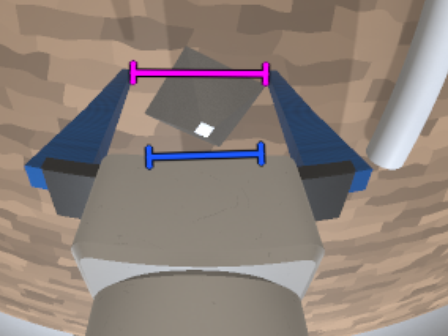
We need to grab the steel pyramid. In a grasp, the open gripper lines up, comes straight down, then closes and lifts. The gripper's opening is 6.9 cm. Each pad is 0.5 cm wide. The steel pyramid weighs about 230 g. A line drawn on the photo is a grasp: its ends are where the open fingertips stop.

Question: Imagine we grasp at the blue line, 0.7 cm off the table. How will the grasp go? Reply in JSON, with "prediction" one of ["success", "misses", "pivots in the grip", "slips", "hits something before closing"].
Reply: {"prediction": "misses"}
